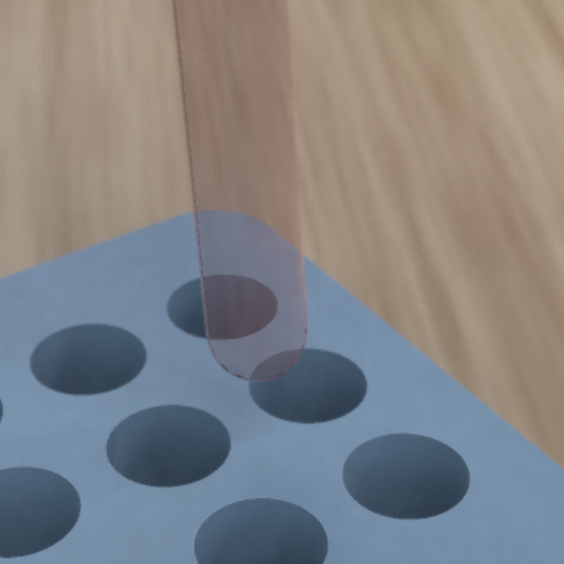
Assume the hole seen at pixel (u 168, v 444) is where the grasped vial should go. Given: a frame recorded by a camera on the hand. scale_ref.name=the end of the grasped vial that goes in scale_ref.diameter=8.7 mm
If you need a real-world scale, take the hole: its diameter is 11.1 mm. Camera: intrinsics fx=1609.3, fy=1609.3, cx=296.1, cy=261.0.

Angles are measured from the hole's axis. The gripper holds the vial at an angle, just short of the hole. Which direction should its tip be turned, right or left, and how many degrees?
Left, 3 degrees

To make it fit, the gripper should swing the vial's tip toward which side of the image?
Left

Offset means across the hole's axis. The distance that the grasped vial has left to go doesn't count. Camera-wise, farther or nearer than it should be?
Farther

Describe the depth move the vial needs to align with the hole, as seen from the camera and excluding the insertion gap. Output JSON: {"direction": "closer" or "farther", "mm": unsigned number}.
{"direction": "closer", "mm": 1.3}

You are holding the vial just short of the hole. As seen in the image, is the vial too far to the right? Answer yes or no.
Yes
